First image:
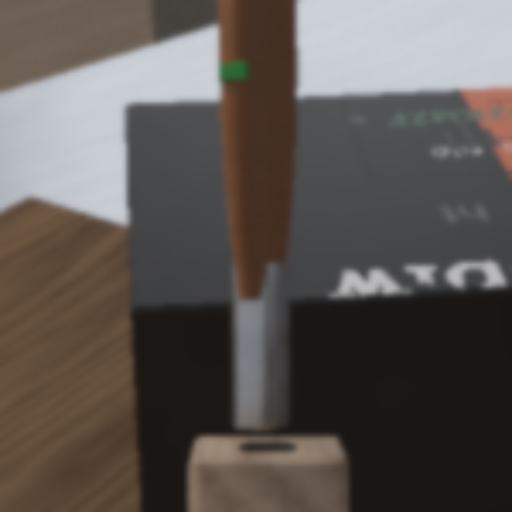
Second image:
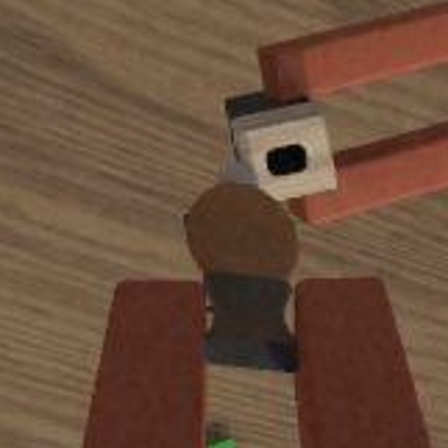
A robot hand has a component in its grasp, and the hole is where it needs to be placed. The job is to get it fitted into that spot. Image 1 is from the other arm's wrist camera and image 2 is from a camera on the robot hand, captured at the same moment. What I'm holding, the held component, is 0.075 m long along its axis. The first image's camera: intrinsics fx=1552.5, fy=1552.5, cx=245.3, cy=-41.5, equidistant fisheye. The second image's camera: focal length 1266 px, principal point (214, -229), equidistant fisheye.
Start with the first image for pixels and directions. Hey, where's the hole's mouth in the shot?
(268, 447)
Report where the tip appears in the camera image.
(261, 426)
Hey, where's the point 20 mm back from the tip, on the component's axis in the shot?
(260, 188)
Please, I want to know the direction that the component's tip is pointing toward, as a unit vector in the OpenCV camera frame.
[0.00, 0.97, -0.22]
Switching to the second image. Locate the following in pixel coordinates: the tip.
(237, 174)
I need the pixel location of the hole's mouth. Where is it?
(286, 160)
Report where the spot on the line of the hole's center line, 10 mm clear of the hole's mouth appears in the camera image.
(293, 174)
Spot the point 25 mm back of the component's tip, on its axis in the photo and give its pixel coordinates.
(240, 217)
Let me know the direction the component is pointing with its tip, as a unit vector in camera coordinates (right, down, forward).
[0.00, 0.10, 1.00]
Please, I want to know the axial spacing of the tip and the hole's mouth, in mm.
0.7
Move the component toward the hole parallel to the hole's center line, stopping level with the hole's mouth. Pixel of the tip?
(237, 173)
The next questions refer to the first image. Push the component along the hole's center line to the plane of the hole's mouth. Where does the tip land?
(261, 435)
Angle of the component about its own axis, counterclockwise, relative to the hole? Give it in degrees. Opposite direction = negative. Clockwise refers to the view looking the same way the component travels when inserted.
-19
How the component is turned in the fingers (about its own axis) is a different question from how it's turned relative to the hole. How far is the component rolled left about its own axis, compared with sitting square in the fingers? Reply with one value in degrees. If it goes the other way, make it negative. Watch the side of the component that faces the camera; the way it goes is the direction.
+9
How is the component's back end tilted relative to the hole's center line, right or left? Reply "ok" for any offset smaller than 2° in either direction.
ok
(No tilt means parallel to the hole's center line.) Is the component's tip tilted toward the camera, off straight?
Yes.
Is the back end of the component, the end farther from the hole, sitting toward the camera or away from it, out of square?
Away from it
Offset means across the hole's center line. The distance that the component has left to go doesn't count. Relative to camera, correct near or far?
Near
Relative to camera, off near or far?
Far
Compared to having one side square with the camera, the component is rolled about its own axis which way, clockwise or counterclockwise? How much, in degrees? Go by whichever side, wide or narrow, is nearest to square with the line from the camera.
19° clockwise
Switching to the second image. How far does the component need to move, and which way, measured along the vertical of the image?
1.9 mm toward the top
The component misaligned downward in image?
Yes
